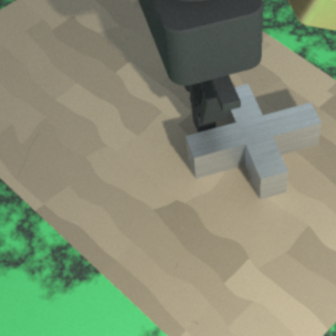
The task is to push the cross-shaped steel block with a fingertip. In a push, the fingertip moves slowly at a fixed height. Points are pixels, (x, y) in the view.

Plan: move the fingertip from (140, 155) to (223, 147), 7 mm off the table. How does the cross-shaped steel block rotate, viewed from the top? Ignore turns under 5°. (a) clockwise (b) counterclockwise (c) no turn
c
